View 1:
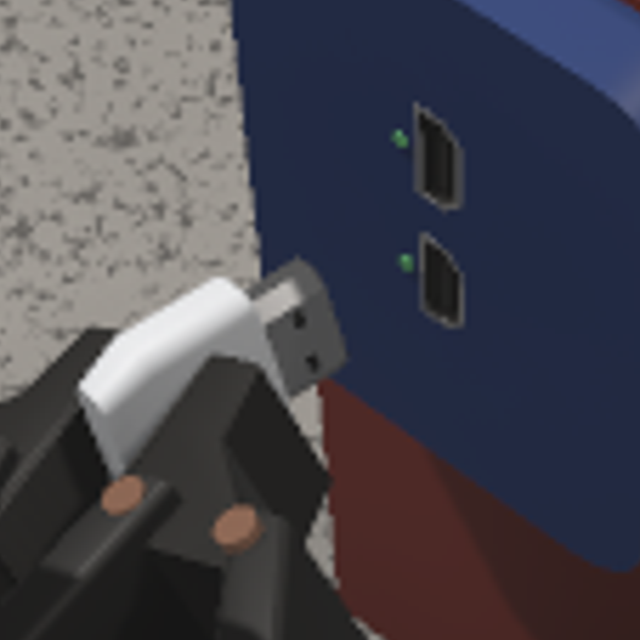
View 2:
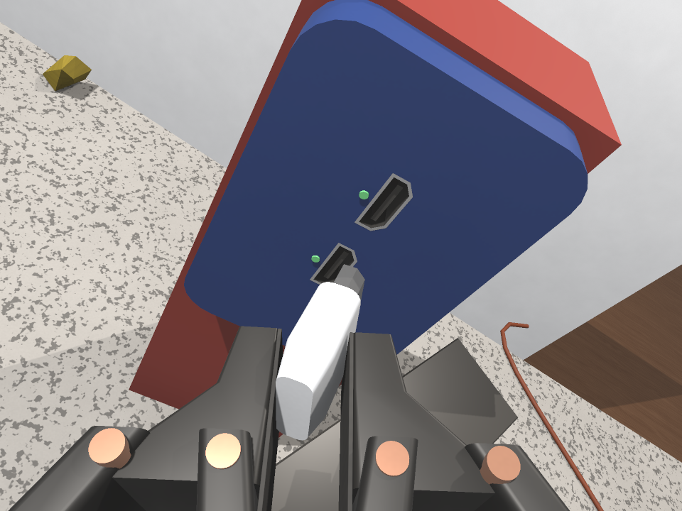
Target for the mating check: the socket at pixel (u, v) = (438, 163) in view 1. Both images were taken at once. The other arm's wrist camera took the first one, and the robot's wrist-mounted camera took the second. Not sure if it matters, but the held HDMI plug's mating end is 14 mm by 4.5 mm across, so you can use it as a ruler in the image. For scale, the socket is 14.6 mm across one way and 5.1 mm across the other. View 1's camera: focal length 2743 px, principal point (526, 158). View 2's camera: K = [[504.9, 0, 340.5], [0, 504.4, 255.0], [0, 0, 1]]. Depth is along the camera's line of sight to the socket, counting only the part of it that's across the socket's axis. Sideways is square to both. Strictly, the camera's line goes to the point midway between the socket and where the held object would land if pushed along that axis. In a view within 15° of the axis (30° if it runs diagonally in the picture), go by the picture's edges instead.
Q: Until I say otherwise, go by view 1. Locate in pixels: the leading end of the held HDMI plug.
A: (327, 314)
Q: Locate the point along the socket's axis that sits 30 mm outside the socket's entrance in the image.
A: (254, 337)
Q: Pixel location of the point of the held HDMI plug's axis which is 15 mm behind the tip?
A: (214, 383)
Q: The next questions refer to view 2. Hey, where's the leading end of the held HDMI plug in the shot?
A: (351, 293)
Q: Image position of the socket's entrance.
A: (385, 206)
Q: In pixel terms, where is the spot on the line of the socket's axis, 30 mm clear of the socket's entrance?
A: (367, 317)
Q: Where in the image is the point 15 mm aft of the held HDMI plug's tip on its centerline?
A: (323, 347)
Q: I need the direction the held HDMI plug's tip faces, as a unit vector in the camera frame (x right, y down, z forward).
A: [0.33, -0.58, 0.74]
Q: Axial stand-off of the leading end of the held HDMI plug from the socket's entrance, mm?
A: 19 mm
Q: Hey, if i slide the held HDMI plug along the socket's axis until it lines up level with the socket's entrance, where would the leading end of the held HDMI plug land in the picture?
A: (364, 230)
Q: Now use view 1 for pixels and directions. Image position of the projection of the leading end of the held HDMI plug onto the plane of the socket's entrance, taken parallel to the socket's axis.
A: (437, 208)
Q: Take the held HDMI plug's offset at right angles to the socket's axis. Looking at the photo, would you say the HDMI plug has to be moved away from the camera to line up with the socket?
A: No
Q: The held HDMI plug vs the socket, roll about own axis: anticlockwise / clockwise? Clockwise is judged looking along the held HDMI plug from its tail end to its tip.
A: Anticlockwise
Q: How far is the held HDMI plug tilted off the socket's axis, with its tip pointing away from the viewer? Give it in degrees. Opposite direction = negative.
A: -4
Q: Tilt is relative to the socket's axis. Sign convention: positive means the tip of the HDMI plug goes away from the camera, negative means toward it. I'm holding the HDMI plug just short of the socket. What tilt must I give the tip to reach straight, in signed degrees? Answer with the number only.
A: 4
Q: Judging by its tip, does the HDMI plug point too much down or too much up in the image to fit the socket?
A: down
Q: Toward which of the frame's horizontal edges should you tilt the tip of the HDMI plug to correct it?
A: Toward the top edge
